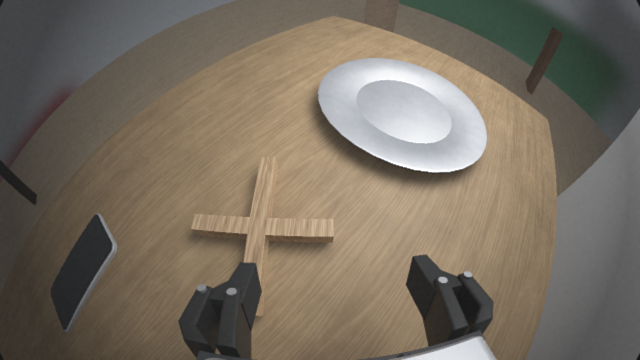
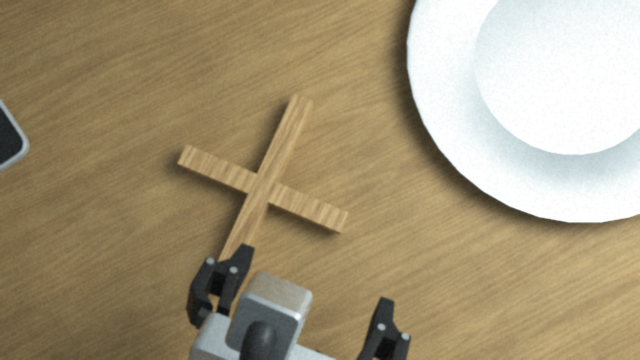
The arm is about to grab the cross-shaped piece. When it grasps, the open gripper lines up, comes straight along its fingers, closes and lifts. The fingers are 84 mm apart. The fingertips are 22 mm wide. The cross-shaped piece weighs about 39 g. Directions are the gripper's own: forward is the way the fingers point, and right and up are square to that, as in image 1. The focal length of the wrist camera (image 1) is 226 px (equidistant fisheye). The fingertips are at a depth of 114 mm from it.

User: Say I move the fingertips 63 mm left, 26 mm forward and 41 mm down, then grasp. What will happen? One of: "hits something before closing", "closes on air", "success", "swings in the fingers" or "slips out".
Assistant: success

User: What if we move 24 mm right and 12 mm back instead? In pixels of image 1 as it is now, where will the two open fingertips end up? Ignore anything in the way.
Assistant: (300, 294) and (452, 277)

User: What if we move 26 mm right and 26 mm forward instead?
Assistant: (307, 252) and (429, 243)

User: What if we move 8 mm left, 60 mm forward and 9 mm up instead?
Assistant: (264, 217) and (373, 214)

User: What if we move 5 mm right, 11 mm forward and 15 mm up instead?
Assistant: (267, 246) and (413, 239)

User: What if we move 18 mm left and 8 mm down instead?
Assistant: (232, 286) and (377, 285)

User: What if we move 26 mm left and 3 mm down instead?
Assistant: (218, 278) and (365, 280)

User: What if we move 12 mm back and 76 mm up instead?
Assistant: (230, 138) and (441, 137)

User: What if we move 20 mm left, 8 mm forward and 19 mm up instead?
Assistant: (222, 241) and (375, 239)
